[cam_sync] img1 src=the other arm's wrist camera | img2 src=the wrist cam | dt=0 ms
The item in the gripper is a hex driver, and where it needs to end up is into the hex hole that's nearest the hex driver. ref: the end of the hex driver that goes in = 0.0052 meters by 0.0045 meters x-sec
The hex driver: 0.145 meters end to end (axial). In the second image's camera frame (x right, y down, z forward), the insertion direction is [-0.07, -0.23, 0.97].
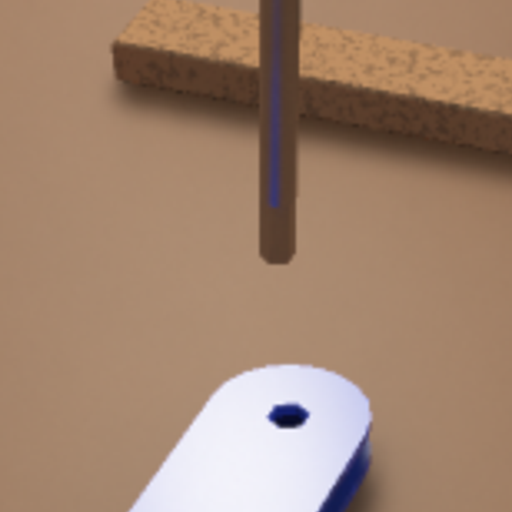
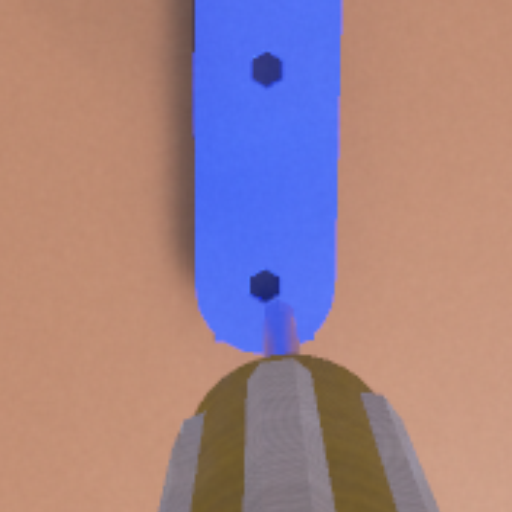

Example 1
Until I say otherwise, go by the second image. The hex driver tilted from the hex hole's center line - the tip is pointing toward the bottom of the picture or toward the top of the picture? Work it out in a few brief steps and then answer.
Tip at [278, 314]
50 mm back along its center line: [285, 399]
If it were straight, that would be at [314, 409]
The difference has a component of 10.8 px toward the top of the picture
At about 8.16 px/mm, that's 10.8 / 8.16 = 1.3 mm
Its back end leans asin(1.3 / 50) = 1° that way, so its tip points toward the bottom of the picture
=> Down
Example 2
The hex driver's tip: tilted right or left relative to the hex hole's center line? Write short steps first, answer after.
Tip at [278, 314]
50 mm back along its center line: [285, 399]
If it were straight, that would be at [314, 409]
The difference has a component of 29.0 px left
At about 8.47 px/mm, that's 29.0 / 8.47 = 3.4 mm
Its back end leans asin(3.4 / 50) = 4° that way, so its tip points right
=> Right
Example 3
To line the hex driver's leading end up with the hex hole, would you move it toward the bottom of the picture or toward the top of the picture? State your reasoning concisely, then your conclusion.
Tip at [278, 314], hex hole at [264, 286]
Gap along the axis ≈ 29.2 mm
Pushed straight in, it lands at [264, 278]
Its miss has a component of 7.5 px toward the top of the picture
Scale that way ≈ 5.46 px/mm
Offset = 7.5 / 5.46 = 1.4 mm
=> Down
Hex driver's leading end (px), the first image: [277, 256]
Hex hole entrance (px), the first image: [288, 415]
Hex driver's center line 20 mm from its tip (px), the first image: [278, 132]
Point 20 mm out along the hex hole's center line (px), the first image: [283, 305]
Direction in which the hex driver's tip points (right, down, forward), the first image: [-0.08, 0.65, 0.76]
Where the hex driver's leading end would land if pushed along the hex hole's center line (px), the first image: [285, 421]
